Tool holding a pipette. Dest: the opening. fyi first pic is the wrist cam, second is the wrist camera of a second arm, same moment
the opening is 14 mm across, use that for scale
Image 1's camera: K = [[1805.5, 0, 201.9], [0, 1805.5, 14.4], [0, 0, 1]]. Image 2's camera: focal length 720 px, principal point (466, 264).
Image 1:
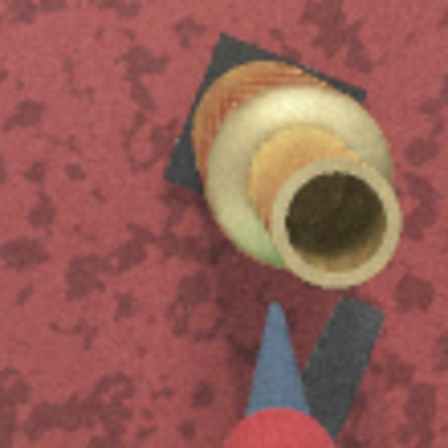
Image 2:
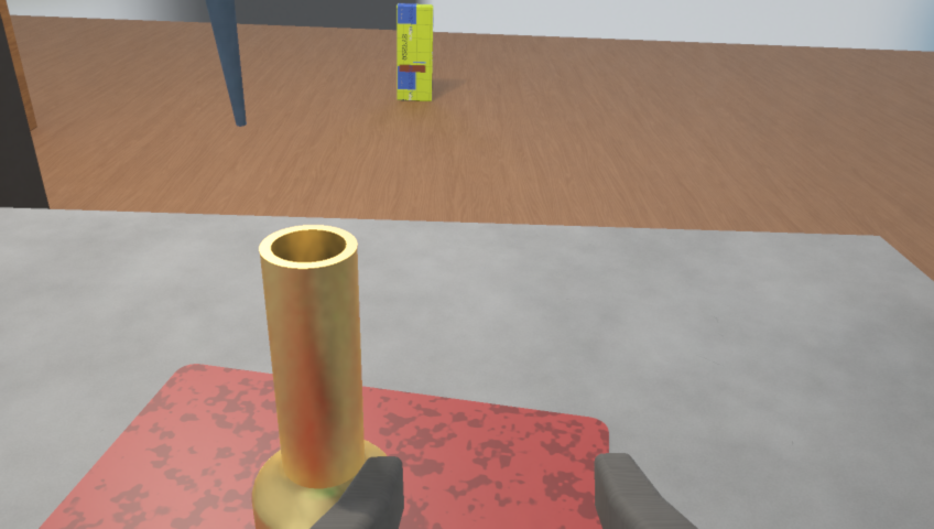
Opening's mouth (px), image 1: (336, 222)
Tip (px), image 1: (275, 309)
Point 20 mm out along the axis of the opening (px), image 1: (352, 243)
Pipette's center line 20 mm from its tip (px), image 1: (276, 358)
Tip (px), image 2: (241, 124)
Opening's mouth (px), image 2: (308, 245)
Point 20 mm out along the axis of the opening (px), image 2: (301, 142)
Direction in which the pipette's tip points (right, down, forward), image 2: [-0.02, 0.82, 0.57]
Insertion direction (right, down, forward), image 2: [-0.04, 0.88, 0.47]
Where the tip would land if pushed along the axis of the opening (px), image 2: (257, 270)
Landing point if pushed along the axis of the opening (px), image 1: (261, 275)

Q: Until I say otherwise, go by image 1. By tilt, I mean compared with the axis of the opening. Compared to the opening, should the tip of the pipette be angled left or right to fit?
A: Left.

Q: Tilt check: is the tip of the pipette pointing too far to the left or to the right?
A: right

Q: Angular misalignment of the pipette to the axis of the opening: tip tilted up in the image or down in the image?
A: Up

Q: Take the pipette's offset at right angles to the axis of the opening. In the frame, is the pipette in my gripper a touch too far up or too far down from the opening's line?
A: down

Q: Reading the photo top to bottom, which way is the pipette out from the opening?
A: Toward the bottom

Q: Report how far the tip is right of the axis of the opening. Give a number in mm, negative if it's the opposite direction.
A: -10.2

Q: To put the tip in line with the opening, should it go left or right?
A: Right

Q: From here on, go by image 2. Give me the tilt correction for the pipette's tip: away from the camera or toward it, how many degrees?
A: Toward the camera, 6°

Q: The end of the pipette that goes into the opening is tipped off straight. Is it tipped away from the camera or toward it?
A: away
